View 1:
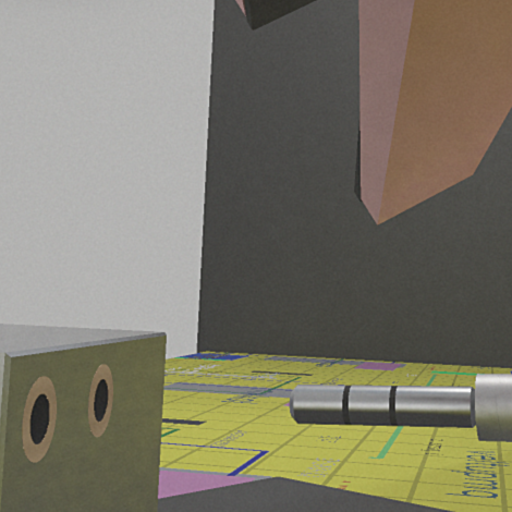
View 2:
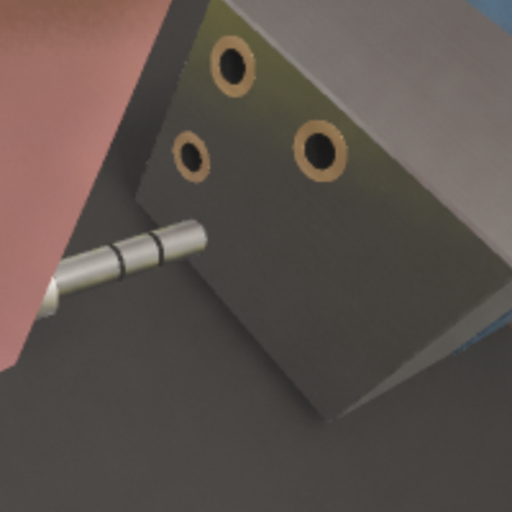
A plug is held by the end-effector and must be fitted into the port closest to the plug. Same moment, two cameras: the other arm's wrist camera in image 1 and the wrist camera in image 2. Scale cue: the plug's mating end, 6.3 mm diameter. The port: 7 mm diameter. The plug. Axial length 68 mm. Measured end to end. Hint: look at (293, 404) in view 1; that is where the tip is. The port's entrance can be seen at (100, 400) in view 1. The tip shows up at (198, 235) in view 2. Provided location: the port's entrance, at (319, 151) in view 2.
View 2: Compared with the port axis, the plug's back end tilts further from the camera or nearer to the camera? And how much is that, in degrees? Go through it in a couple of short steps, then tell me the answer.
If it were straight, the plug would be seen about 56° from end-on
It's seen about 56° from end-on
Its back end leans 56 - 56 = 0°
Final answer: 0 degrees
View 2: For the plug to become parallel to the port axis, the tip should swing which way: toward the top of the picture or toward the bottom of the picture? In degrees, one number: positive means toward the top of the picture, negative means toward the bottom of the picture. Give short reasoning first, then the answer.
Tip at (198, 235)
20 mm back along its center line: (96, 268)
If it were straight, that would be at (103, 284)
The difference has a component of 17.1 px toward the top of the picture
At about 5.89 px/mm, that's 17.1 / 5.89 = 2.9 mm
Its back end leans asin(2.9 / 20) = 8° that way, so its tip points toward the bottom of the picture
Final answer: 8
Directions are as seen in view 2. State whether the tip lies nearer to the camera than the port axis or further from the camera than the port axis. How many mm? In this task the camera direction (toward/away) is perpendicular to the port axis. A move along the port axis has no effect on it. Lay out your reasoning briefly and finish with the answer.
View 2: tip at (198, 235), port at (319, 151)
View 1: tip at (293, 404), port at (100, 400)
Let g be the gap along the axis, d the offset away from view 2's camera, and s the offset downward in view 2
s ≈ 3.8 mm
In view 2 it looks 21.1 mm out along the axis: 0.73 g + 0.68 d - 0.01 s = 21.1
In view 1 it looks 31.0 mm out along the axis: 0.95 g - 0.1 d + 0.31 s = 31.0
Solving: g = 31.1 mm, d = -2.3 mm
Final answer: 2.3 mm nearer
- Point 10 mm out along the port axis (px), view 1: (159, 404)
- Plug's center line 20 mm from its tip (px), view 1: (414, 406)
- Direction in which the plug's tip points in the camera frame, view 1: [-0.96, 0.05, 0.29]
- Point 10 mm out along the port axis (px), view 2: (276, 173)
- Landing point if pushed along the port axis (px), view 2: (338, 165)
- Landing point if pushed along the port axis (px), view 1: (110, 392)
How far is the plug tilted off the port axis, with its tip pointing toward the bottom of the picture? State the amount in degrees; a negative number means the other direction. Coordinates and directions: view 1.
2
